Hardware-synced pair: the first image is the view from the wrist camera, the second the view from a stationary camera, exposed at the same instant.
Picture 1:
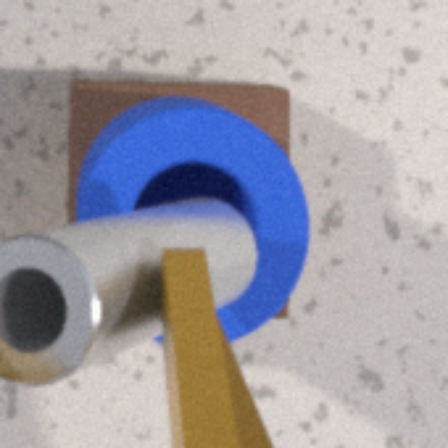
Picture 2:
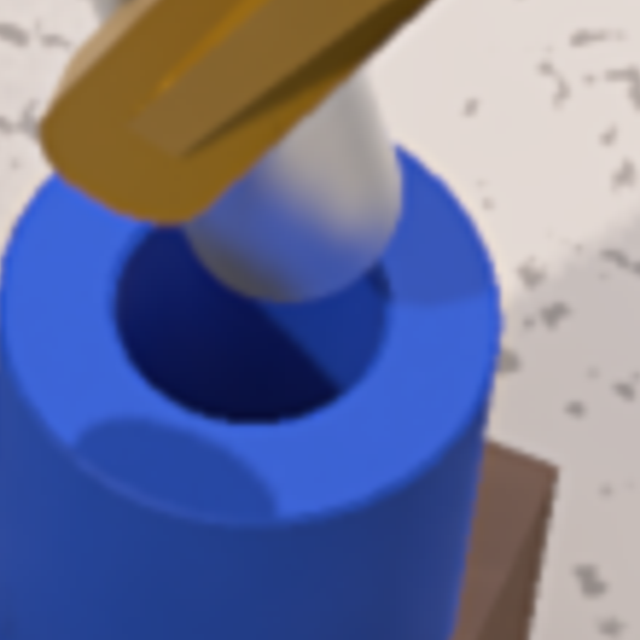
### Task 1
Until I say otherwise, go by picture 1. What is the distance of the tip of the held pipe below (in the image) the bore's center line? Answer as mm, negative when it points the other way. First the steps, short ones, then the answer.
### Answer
Tip at (204, 252), bore at (193, 226)
Gap along the axis ≈ 11.4 mm
Pushed straight in, it lands at (197, 239)
Its miss has a component of 13.1 px toward the bottom of the picture
Scale that way ≈ 8.65 px/mm
Offset = 13.1 / 8.65 = 1.5 mm
So: 1.5

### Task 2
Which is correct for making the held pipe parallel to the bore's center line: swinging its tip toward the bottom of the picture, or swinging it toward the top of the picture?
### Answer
up
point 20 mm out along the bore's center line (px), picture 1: (207, 249)
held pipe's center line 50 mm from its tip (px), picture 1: (48, 303)
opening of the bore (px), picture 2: (249, 306)
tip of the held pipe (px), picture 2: (291, 194)
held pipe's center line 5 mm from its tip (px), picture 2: (281, 168)
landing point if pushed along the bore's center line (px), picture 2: (277, 309)
